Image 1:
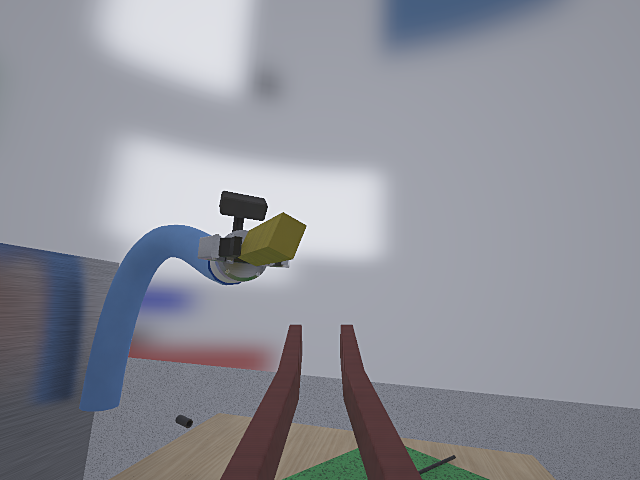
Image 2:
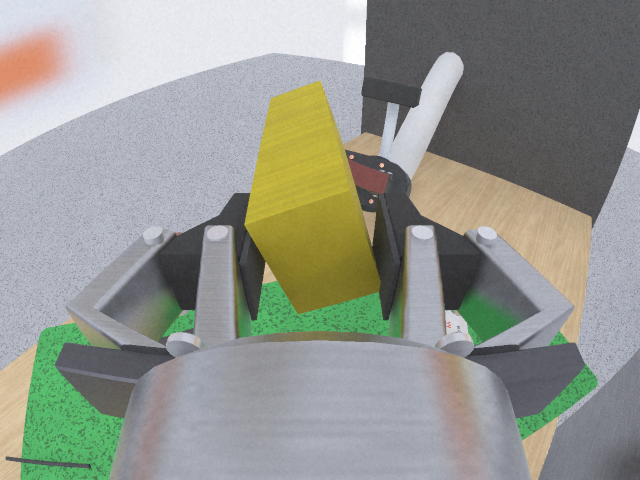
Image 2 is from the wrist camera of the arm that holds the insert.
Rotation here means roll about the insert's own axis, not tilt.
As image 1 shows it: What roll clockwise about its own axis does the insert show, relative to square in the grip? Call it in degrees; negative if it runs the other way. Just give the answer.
19

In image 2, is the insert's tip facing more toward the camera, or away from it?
away

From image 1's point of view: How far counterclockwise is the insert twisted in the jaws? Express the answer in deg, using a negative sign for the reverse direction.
-19

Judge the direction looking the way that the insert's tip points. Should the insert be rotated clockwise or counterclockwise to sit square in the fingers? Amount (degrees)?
clockwise, 19 deg

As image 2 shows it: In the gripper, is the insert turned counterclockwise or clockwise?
counterclockwise
